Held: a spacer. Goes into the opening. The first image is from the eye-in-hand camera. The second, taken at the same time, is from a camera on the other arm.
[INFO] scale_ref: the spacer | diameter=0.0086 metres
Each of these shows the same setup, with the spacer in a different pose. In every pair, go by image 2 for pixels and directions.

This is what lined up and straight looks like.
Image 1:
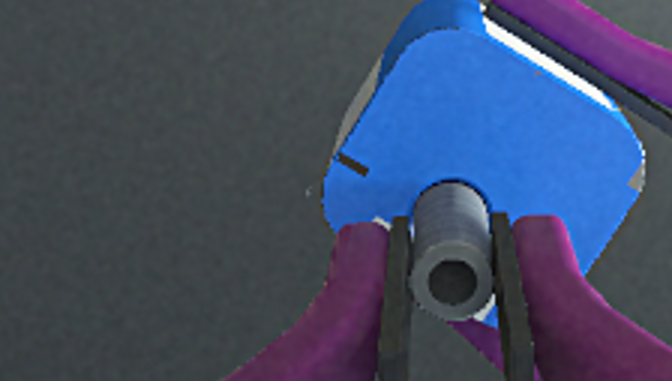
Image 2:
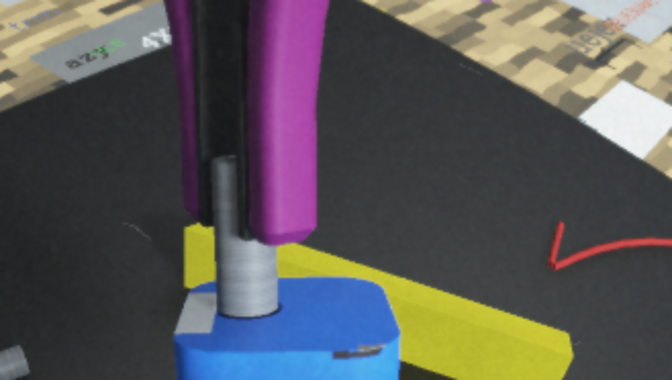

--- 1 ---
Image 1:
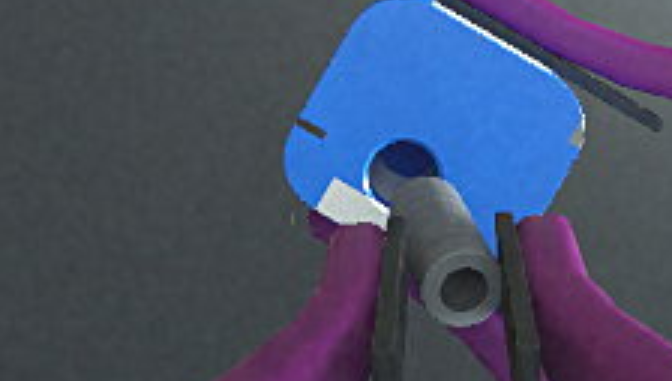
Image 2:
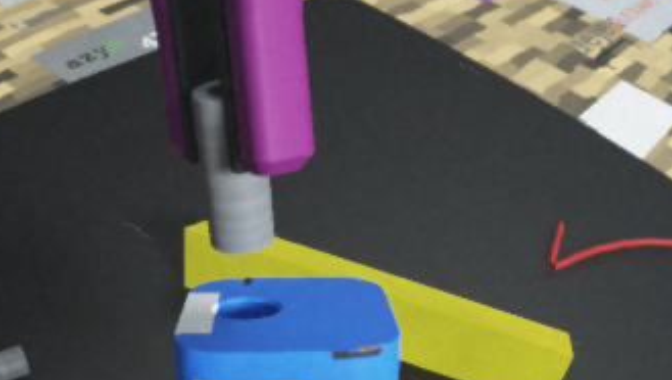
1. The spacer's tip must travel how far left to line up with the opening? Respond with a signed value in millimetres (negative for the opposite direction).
0
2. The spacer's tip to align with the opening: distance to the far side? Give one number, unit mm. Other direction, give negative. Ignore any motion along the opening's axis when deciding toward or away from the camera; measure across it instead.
+3
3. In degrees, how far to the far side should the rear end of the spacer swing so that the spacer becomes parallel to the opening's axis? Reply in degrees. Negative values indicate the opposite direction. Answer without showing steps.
+15
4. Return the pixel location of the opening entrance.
(247, 307)
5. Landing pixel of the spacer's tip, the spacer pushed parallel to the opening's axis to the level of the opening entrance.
(244, 315)
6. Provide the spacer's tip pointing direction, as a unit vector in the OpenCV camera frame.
[0.07, 0.83, 0.55]

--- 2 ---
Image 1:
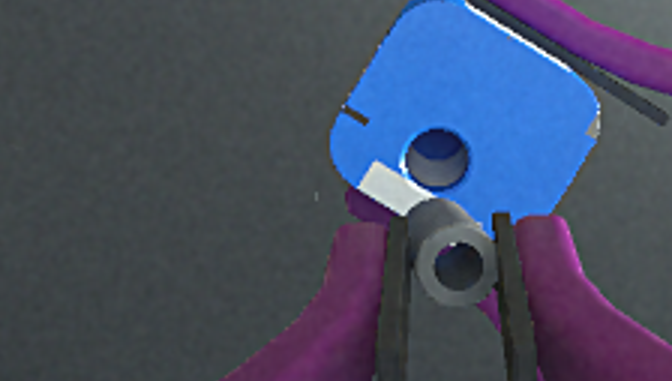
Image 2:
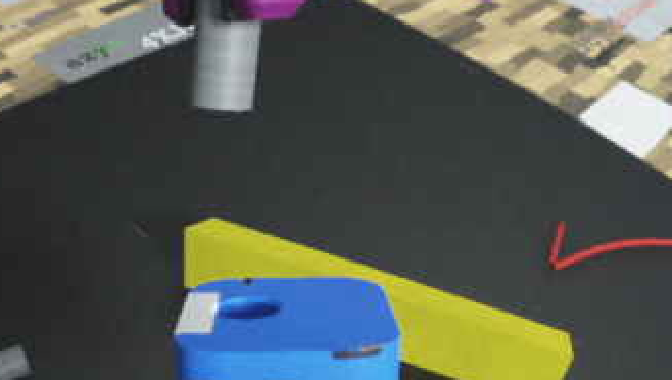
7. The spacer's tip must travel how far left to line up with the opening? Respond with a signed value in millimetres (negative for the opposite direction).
-3
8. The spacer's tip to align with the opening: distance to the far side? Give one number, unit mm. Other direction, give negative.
+2
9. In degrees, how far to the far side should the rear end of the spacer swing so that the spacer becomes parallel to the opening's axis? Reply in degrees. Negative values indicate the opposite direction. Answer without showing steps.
+3
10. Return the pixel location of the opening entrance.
(247, 307)
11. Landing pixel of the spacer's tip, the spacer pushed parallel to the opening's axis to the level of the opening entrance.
(226, 312)
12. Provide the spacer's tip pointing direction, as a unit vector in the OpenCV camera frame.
[-0.11, 0.93, 0.35]

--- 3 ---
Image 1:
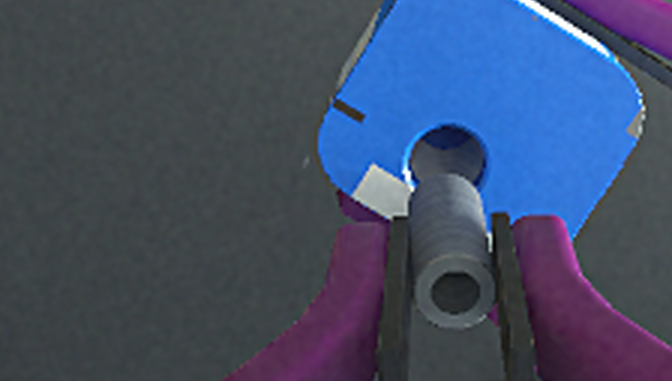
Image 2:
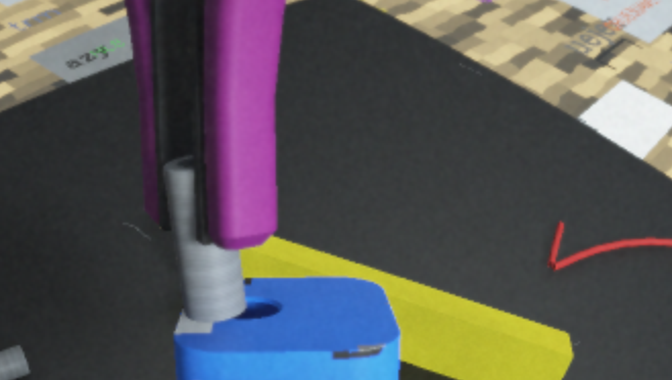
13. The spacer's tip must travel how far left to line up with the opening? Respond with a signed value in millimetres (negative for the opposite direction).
-4
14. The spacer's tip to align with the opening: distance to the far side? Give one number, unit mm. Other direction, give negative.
+2
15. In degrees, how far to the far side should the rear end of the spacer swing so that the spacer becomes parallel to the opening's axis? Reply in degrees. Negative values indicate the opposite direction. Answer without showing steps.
+5
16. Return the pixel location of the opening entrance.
(247, 307)
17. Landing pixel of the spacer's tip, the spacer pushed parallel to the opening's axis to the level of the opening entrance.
(215, 313)
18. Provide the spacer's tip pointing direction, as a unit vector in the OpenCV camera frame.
[0.10, 0.91, 0.40]
